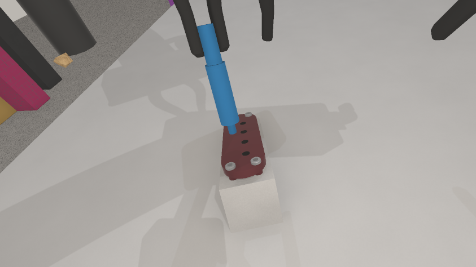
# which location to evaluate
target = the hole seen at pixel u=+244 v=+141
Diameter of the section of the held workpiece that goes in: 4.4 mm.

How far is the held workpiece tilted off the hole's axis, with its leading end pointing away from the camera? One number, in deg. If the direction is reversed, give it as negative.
0.0
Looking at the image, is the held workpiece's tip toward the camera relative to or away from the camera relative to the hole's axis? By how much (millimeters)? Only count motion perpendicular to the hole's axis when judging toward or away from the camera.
Toward, 6.3 mm
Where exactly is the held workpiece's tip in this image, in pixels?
(233, 132)
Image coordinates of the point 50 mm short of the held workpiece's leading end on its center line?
(208, 39)
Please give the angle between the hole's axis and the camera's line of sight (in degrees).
61.2°
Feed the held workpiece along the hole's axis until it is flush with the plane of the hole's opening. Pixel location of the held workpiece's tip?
(237, 148)
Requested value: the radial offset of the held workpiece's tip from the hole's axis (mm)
8.3 mm
